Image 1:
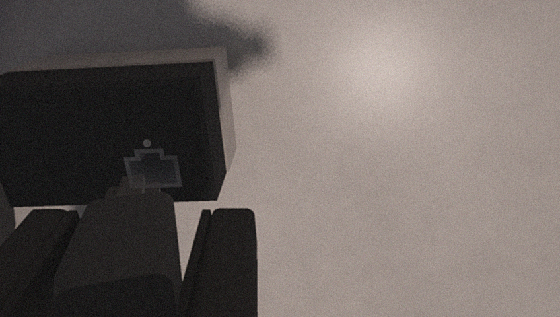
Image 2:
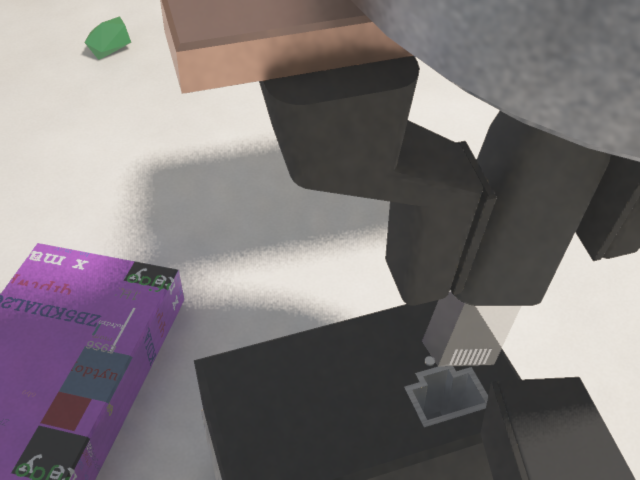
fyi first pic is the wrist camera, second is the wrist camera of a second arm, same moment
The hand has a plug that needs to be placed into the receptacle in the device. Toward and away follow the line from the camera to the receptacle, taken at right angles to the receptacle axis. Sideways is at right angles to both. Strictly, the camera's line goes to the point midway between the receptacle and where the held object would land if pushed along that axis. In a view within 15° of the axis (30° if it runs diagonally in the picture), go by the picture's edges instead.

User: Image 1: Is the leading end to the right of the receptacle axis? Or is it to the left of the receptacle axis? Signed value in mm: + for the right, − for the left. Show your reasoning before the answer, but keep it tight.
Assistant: Leading end at (136, 197), receptacle at (153, 172)
Gap along the axis ≈ 13.3 mm
Pushed straight in, it lands at (153, 172)
Its miss has a component of 0.0 px to the left
Scale that way ≈ 3.83 px/mm
Offset = 0.0 / 3.83 = 0.0 mm
=> 0.0
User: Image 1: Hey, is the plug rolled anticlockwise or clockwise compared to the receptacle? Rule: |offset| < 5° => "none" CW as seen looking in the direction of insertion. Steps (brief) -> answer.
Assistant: Across its leading end, its midline runs from (110, 200) to (161, 193)
Matched to the receptacle, that would run from (110, 201) to (161, 193)
So it's rolled about 2° clockwise
=> none
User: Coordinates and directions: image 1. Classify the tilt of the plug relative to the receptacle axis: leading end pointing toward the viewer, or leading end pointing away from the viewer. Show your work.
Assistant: Leading end at (136, 197)
30 mm back along its center line: (127, 254)
If it were straight, that would be at (77, 283)
The difference has a component of 41.6 px toward the viewer
At about 4.41 px/mm, that's 41.6 / 4.41 = 9.4 mm
Its tail end leans asin(9.4 / 30) = 18° that way, so its leading end points away from the viewer
=> away
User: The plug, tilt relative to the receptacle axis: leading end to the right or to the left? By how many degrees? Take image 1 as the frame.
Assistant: left, 8°
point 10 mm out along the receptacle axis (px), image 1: (140, 190)
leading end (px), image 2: (457, 354)
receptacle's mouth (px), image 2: (448, 396)
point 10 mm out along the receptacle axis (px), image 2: (455, 365)
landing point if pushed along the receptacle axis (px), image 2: (448, 396)
